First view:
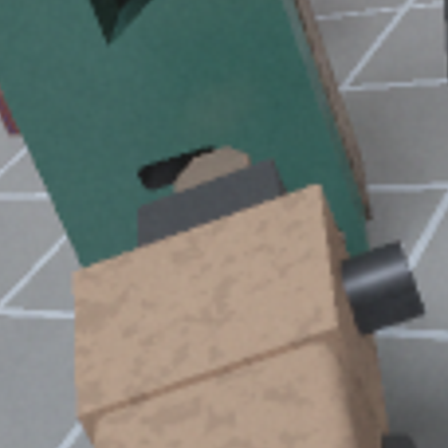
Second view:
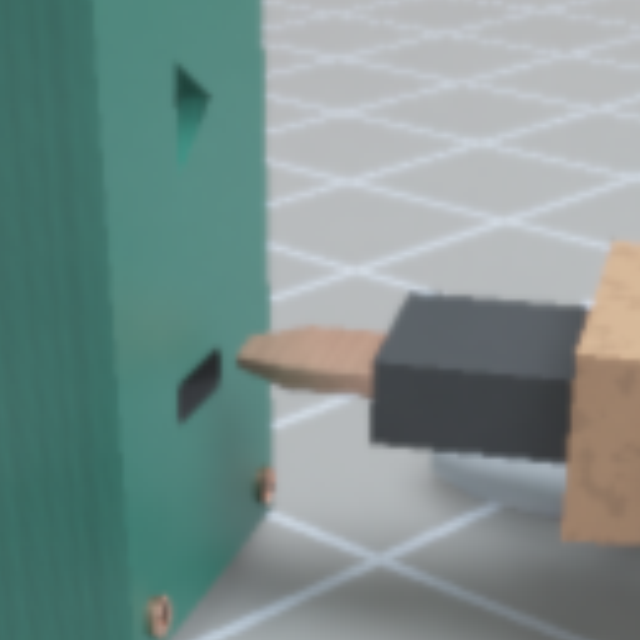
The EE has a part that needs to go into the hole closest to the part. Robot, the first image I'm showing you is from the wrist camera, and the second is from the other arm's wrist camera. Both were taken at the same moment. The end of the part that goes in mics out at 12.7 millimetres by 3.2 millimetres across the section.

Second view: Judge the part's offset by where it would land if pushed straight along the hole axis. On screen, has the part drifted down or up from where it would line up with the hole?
Up
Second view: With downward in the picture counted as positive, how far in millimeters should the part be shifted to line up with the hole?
+4.2 mm
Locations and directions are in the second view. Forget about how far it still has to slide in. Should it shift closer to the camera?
Yes
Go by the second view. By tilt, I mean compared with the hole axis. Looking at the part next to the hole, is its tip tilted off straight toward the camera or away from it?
Its tip is tilted off toward the camera.
